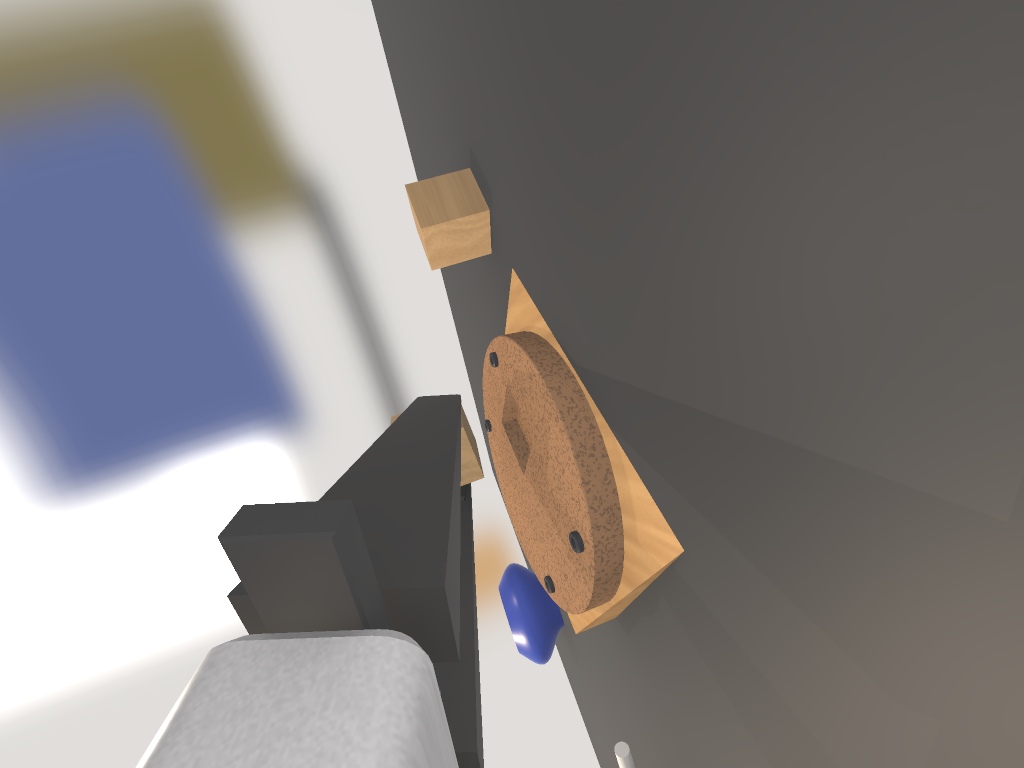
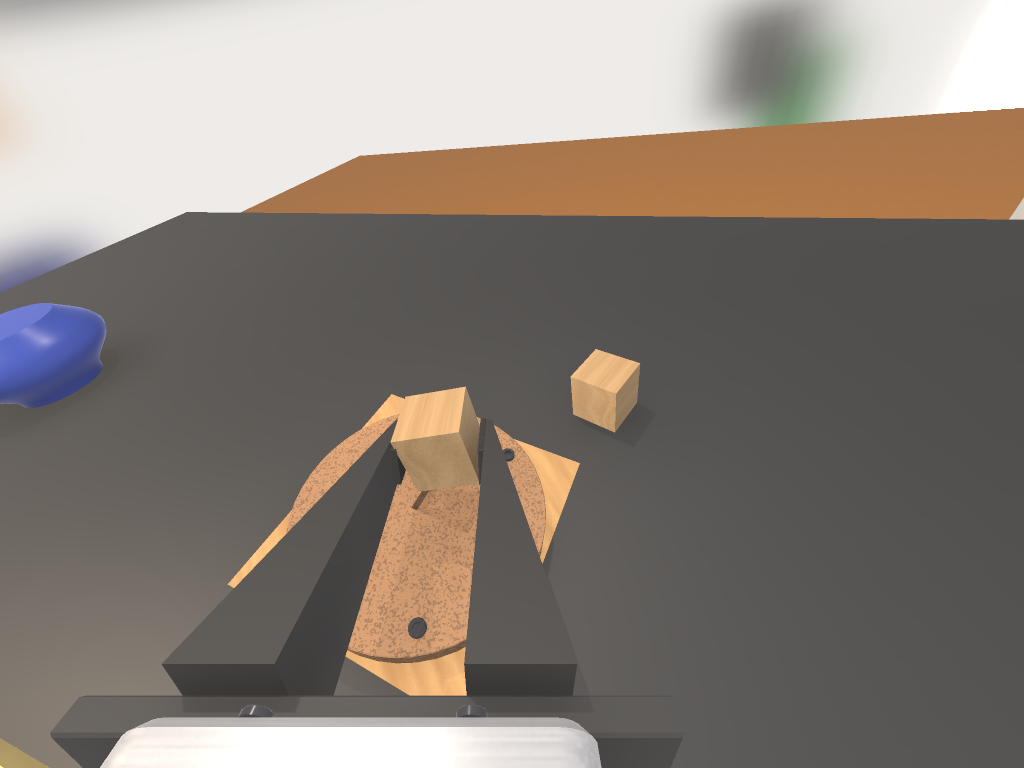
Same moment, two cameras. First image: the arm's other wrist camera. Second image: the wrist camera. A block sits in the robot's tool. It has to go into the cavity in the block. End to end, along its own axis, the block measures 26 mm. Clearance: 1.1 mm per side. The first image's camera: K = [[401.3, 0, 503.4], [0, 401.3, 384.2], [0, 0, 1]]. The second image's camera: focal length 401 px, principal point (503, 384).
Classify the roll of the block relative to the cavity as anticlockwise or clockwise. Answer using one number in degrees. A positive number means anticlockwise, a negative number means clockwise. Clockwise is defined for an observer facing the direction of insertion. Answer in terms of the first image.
24
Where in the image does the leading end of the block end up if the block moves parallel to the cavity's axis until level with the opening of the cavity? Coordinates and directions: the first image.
(511, 424)
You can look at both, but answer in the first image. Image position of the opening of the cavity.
(515, 430)
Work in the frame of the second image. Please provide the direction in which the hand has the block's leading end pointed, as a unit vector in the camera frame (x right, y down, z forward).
[0.22, 0.77, 0.60]
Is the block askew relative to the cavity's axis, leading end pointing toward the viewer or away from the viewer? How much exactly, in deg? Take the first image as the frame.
15 degrees toward
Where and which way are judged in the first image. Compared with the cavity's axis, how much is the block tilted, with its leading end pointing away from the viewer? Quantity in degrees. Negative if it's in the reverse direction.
-15
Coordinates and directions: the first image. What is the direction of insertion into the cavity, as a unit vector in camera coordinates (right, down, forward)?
[0.94, -0.21, 0.27]
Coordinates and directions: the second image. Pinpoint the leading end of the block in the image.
(452, 463)
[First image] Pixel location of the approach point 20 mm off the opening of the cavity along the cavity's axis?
(463, 443)
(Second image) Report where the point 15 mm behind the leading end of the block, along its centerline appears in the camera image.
(440, 435)
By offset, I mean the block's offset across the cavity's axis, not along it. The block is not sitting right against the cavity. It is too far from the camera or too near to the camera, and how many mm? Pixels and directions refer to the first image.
Too far from the camera, by 3 mm.
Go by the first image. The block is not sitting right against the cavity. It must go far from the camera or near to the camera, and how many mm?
Near to the camera, by 3 mm.
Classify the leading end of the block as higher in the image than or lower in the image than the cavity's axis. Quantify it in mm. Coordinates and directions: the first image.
2 mm higher
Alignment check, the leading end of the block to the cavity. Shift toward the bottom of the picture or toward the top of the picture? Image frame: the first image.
down
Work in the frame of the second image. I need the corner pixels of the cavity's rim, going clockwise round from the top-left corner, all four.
(443, 457), (496, 479), (468, 533), (411, 507)
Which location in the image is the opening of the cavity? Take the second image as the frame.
(454, 493)
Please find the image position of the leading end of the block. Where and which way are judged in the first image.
(470, 434)
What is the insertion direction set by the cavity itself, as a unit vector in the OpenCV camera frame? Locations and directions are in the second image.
[0.00, 0.69, 0.73]
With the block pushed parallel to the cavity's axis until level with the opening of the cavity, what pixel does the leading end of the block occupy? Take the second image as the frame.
(456, 484)
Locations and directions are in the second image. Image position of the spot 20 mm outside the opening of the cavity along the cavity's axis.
(450, 466)
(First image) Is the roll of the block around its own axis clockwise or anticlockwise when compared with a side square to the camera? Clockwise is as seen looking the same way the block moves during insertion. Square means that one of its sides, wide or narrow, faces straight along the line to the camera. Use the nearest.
clockwise
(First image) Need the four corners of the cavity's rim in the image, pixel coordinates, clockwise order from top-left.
(506, 382), (532, 439), (523, 475), (501, 422)
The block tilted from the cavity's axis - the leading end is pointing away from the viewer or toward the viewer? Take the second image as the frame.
toward
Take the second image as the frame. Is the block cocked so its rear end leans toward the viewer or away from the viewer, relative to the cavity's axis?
away
